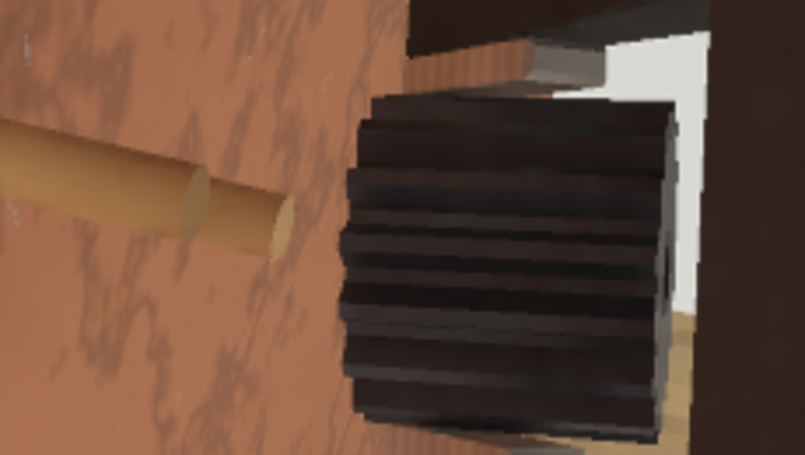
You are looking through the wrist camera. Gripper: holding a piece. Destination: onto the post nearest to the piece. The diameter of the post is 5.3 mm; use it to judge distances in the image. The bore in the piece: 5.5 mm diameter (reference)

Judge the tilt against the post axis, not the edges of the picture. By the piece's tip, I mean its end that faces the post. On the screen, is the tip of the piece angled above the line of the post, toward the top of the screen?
No
